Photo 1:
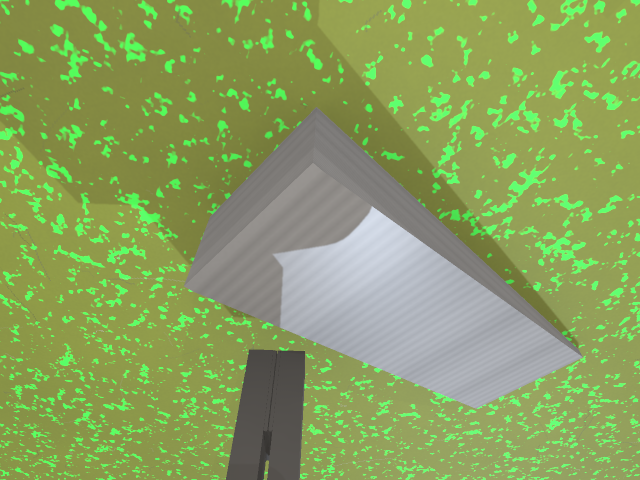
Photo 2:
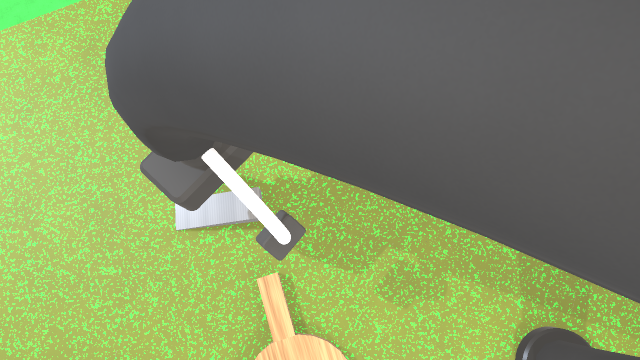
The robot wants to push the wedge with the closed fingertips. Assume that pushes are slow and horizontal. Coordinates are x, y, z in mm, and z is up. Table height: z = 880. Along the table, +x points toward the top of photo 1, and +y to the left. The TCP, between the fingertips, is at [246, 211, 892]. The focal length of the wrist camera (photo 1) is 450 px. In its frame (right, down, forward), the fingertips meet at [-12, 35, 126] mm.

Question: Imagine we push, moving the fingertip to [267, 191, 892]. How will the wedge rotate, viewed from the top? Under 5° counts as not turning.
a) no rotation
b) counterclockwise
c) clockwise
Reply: a

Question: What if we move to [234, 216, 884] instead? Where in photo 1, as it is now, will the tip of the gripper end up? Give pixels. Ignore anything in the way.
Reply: [265, 367]

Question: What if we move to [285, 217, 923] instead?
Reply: [216, 369]

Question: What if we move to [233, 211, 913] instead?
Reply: [273, 464]

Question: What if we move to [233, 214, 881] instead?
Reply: [274, 361]
